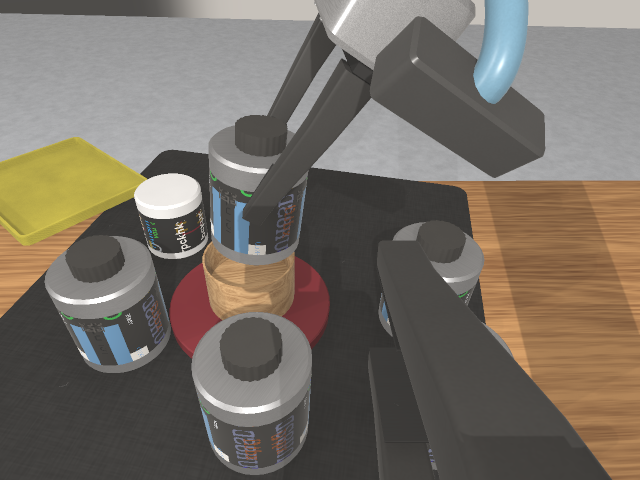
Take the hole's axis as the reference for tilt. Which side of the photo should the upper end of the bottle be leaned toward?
The left.
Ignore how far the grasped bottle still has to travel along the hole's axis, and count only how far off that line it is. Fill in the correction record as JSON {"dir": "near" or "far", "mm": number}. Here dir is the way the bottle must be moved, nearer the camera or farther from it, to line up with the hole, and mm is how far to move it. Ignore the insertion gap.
{"dir": "near", "mm": 4}
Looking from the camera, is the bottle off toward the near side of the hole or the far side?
Far side
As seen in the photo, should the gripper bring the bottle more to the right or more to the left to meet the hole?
It should bring it more to the left.
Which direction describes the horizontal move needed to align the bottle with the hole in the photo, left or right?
Left
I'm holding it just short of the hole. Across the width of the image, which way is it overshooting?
To the right.
